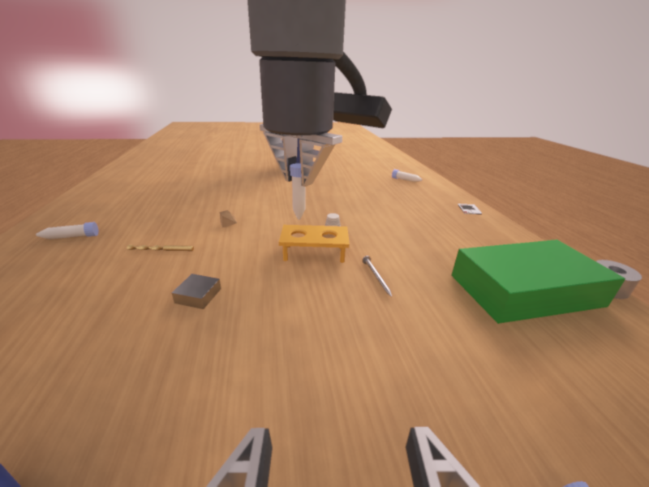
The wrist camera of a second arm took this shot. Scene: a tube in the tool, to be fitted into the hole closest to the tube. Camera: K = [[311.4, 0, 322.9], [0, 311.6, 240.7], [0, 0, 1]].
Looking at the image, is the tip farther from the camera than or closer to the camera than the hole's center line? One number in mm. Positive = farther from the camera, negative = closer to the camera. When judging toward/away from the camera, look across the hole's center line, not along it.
1
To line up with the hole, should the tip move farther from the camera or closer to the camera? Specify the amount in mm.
Closer, 1 mm
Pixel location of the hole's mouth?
(298, 233)
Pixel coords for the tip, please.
(299, 219)
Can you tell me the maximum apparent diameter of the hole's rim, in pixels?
15 px
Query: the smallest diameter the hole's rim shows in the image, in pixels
7 px
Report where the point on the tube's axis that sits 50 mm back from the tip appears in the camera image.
(298, 170)
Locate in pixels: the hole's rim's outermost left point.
(290, 233)
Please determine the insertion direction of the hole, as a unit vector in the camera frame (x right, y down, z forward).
[-0.03, 0.87, 0.49]
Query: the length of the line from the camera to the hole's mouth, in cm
32.4 cm
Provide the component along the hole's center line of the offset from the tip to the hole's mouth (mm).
16 mm
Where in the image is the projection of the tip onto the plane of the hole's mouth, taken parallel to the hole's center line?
(299, 232)
